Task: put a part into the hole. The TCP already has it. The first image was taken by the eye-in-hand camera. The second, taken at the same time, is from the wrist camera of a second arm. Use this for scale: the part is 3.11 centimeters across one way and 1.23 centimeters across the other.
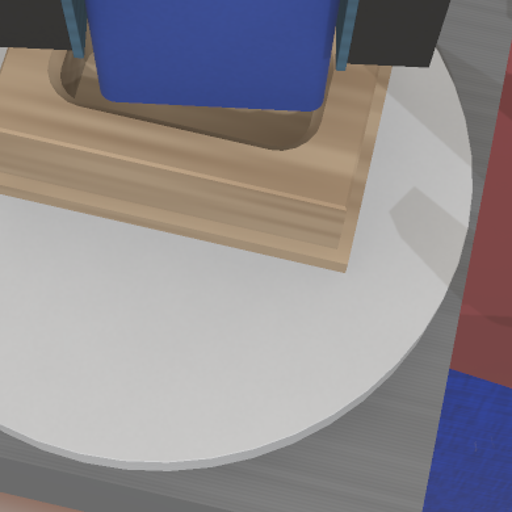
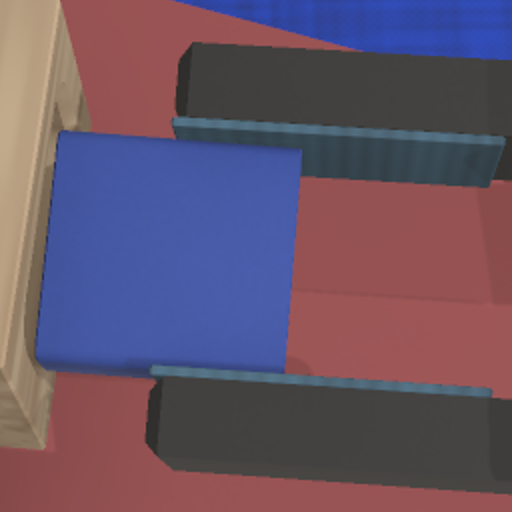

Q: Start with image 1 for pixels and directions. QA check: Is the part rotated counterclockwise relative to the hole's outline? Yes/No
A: Yes
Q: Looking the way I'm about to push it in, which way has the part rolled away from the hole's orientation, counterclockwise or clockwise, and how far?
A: Counterclockwise, 11°.
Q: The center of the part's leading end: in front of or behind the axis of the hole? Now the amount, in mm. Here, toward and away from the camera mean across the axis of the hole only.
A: in front, 1 mm
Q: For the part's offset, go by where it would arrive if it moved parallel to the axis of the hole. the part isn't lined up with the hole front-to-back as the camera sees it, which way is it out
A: forward, toward the camera
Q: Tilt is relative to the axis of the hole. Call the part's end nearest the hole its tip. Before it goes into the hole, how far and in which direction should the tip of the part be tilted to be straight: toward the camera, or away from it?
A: 2° away from the camera
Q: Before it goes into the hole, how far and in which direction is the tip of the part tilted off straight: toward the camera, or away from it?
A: 2° toward the camera
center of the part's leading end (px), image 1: (213, 69)
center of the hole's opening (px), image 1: (192, 65)
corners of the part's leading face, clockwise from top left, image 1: (105, 27), (324, 38), (323, 113), (98, 102)
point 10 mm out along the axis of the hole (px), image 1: (190, 22)
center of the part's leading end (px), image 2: (52, 251)
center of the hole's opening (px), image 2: (53, 230)
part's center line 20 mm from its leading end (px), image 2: (201, 262)
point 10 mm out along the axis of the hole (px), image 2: (126, 235)
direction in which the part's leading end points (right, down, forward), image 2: [-1.00, -0.08, 0.01]
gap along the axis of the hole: 0 mm
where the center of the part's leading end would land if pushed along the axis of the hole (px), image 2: (49, 251)
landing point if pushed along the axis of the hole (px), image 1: (213, 71)
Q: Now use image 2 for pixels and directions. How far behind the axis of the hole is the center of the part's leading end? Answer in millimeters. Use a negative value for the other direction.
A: -1
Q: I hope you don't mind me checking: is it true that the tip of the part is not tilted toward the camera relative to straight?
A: No
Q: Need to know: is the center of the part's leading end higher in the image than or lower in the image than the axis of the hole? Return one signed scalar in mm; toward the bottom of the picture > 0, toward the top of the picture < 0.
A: +3
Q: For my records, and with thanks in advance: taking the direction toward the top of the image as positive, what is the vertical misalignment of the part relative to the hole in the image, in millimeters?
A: -3 mm
